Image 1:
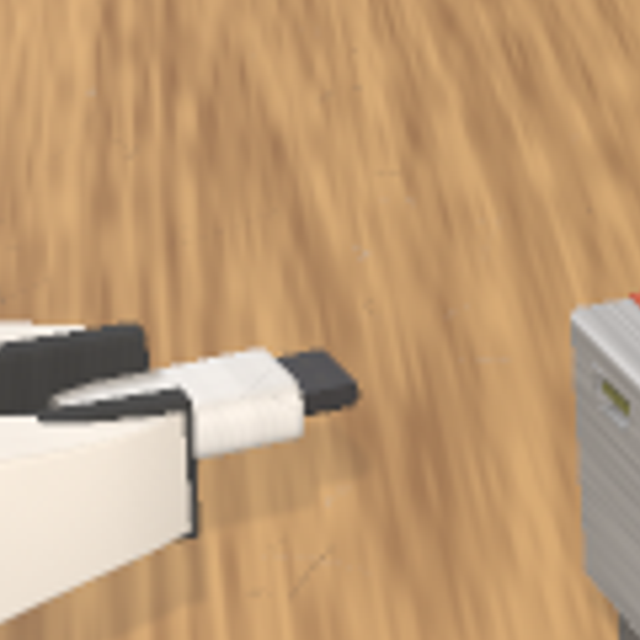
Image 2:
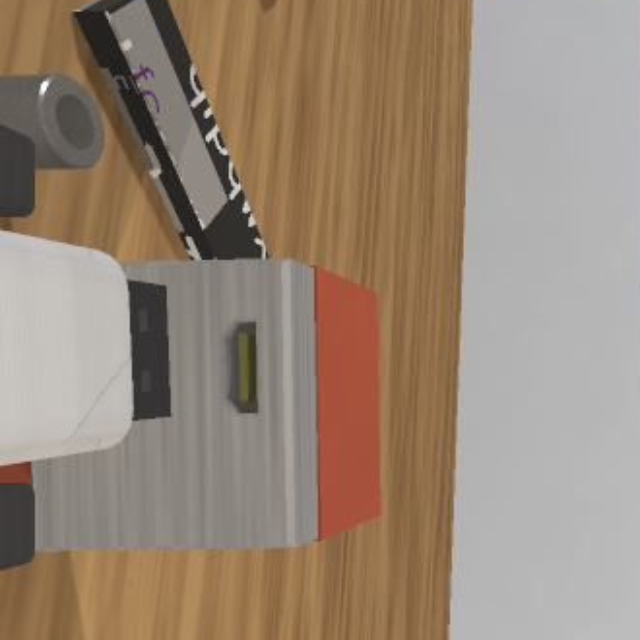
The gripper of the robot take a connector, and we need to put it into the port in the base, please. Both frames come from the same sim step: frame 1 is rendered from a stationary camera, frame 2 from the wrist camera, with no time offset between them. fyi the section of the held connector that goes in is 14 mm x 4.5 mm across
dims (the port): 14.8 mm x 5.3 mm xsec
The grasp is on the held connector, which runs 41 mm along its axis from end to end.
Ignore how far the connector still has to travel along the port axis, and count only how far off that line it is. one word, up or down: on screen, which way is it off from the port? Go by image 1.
up
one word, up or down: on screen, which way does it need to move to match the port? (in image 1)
down
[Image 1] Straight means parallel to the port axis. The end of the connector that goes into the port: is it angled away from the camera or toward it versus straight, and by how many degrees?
Away from the camera, 3°
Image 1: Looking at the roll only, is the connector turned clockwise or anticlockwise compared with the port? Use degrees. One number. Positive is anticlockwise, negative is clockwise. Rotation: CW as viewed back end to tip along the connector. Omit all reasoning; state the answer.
-1
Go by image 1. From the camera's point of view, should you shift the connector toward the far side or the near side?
The far side
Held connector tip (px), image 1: [342, 379]
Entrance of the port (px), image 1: [611, 401]
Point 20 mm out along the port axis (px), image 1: [482, 426]
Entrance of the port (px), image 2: [240, 367]
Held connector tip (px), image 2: [149, 351]
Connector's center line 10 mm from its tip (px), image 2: [81, 350]
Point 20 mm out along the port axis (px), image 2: [163, 359]
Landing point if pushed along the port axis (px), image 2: [311, 369]
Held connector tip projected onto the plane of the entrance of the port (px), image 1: [609, 329]
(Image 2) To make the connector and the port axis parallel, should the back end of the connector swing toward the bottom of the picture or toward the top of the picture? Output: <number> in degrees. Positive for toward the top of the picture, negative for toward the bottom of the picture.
3
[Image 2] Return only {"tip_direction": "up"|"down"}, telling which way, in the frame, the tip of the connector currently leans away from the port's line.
{"tip_direction": "up"}
